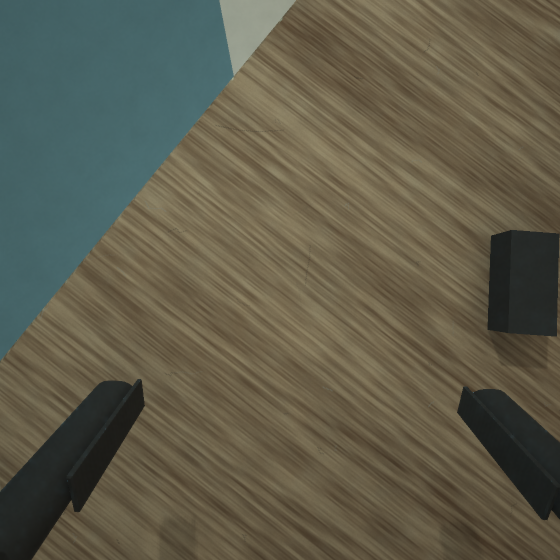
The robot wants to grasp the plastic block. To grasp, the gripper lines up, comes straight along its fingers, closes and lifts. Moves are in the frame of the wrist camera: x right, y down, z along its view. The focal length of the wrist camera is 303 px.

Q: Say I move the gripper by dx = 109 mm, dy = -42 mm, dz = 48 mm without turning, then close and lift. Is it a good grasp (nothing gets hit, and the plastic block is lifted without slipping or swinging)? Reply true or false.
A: true

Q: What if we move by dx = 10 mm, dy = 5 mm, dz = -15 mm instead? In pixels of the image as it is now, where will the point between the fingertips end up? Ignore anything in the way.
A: (339, 432)

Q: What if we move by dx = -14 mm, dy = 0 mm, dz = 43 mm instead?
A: (266, 361)
